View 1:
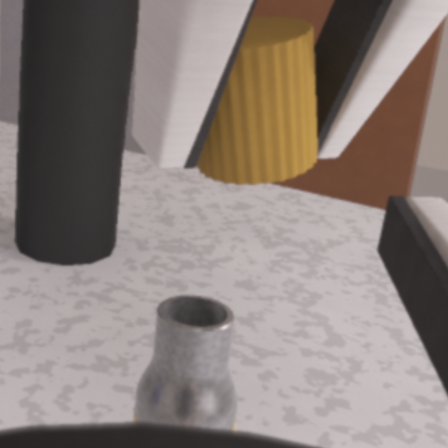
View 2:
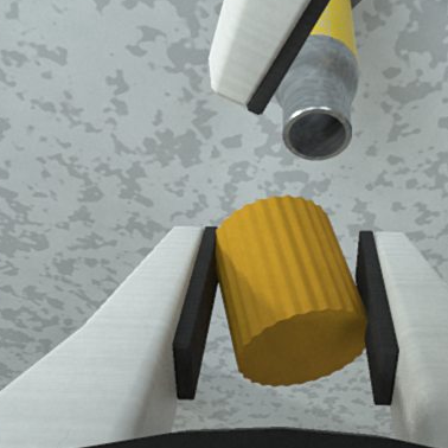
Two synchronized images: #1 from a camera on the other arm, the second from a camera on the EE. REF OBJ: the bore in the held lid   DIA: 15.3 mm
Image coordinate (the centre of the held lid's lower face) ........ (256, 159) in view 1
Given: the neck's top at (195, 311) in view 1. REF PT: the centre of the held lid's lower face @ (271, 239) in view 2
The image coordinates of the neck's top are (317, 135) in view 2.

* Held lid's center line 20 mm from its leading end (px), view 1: (247, 47)
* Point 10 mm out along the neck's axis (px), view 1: (201, 261)
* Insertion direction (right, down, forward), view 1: [-0.07, 0.95, 0.31]
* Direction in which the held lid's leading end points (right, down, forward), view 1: [0.14, 0.89, 0.43]
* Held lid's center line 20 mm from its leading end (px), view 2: (301, 336)
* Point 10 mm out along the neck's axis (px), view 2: (318, 169)
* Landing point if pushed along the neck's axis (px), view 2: (274, 131)
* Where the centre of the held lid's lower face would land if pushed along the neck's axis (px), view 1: (237, 306)
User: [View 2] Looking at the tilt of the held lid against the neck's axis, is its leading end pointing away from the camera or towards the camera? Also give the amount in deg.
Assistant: 0 degrees
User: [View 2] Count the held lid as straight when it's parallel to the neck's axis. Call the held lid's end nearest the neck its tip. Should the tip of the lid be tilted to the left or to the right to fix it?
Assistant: The tip should be tilted to the right.
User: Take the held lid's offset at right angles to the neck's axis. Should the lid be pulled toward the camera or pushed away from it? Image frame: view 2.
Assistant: pushed
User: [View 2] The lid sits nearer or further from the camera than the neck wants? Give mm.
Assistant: Nearer, 1 mm.
